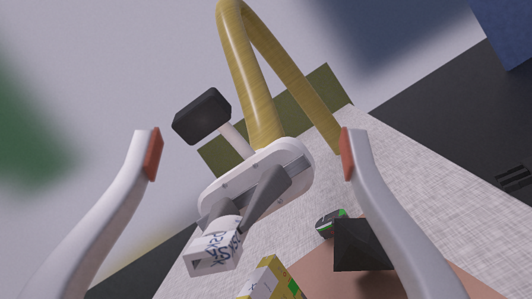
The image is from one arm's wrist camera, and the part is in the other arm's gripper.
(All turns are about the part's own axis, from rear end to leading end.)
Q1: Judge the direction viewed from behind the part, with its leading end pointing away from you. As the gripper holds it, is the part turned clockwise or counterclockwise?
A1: Counterclockwise

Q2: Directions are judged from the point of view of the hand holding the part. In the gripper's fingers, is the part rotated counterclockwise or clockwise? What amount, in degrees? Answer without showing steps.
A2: Counterclockwise, 18.2°
